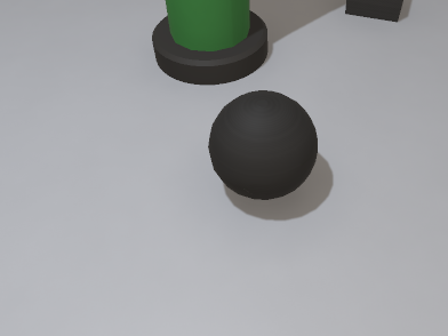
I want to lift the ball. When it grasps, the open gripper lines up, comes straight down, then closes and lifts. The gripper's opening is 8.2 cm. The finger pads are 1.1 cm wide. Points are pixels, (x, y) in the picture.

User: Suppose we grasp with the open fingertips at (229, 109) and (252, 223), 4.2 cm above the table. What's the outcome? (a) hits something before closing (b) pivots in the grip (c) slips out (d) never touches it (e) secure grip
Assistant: a
